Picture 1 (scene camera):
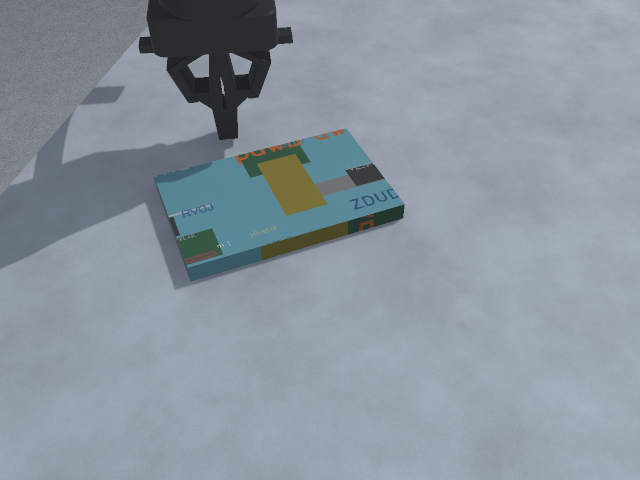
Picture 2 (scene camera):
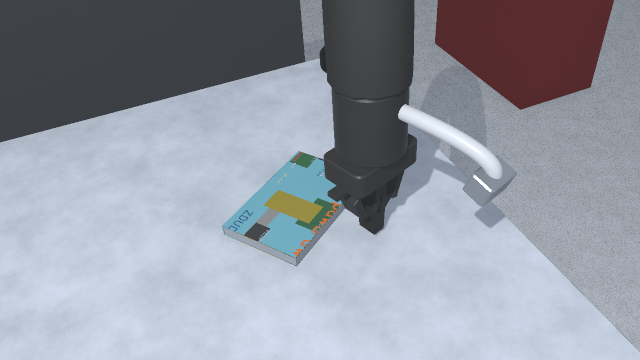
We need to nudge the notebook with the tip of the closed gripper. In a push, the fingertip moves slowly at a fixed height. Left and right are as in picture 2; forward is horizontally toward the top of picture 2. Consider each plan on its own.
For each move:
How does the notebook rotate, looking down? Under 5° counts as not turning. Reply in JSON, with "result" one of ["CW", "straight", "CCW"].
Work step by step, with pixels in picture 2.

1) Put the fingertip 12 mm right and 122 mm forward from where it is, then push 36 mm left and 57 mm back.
Center of mass: (297, 203)
Path: (374, 153) to (346, 185)
Looking along the push, its line passes 33 mm left of the center of mass.
Pushing on the left turns it clockwise.
Answer: {"result": "CW"}

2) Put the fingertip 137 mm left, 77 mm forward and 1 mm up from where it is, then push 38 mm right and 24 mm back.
Center of mass: (297, 203)
Path: (247, 183) to (278, 195)
The line of the push goes through the center of mass.
That leaves almost no lever to turn it.
Answer: {"result": "straight"}

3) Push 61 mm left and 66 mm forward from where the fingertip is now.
Center of mass: (297, 203)
Path: (371, 226) to (313, 187)
Looking along the push, its line passes 30 mm right of the center of mass.
Pushing on the right turns it counterclockwise.
Answer: {"result": "CCW"}

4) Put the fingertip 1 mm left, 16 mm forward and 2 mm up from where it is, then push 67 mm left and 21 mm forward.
Center of mass: (297, 203)
Path: (369, 214) to (306, 203)
The line of the push goes through the center of mass.
That leaves almost no lever to turn it.
Answer: {"result": "straight"}

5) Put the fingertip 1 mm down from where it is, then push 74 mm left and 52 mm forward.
Center of mass: (297, 203)
Path: (371, 226) to (302, 196)
Looking along the push, its line passes 12 mm right of the center of mass.
Pushing on the right turns it counterclockwise.
Answer: {"result": "CCW"}

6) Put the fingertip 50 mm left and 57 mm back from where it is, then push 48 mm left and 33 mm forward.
Center of mass: (297, 203)
Path: (323, 270) to (277, 247)
Looking along the push, its line passes 64 mm left of the center of mass.
Pushing on the left turns it clockwise.
Answer: {"result": "CW"}
